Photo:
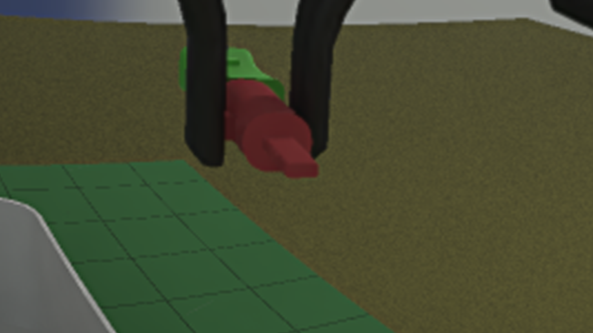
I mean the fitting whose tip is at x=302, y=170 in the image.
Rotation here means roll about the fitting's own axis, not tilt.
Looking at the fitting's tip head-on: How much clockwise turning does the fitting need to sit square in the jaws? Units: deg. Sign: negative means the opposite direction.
-2
